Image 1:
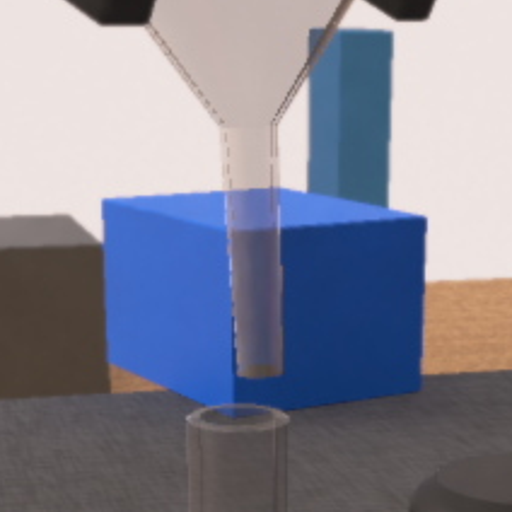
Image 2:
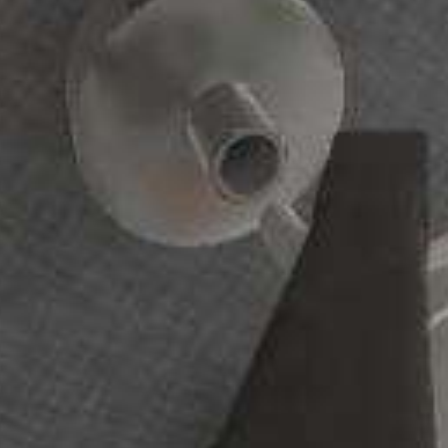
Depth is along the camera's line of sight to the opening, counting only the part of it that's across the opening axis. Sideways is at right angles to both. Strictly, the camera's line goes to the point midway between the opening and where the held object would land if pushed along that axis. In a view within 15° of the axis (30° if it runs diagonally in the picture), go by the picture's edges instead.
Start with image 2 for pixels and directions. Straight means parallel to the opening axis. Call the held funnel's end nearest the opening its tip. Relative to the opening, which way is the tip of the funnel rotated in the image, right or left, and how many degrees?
Left, 3 degrees

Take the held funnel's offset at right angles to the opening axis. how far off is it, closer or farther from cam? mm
farther, 9.1 mm
